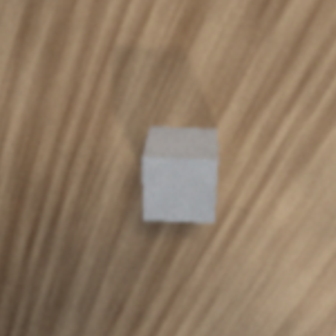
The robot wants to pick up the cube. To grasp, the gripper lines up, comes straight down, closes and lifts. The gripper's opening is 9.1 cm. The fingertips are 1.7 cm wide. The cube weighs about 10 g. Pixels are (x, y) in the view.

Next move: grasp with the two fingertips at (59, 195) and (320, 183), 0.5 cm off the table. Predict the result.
It's held firmly, and lifts cleanly.
